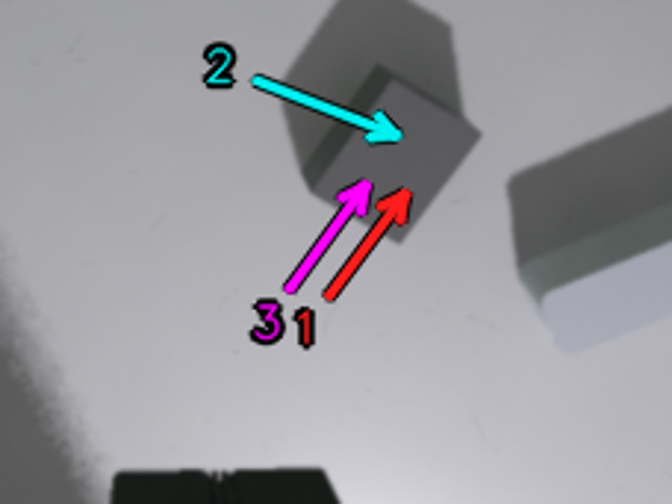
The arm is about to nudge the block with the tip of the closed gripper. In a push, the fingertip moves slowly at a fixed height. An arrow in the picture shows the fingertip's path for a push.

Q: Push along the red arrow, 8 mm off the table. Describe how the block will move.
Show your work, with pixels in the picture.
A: The push goes from (329, 295) to (404, 194).
In the picture, it goes mostly up.
The center of mass is at (388, 153).
The push's line passes right of the center of mass.
Pushing up, right of the center of mass, turns it counterclockwise.
Answer: It slides, and turns counterclockwise by about 35° (seen from above).
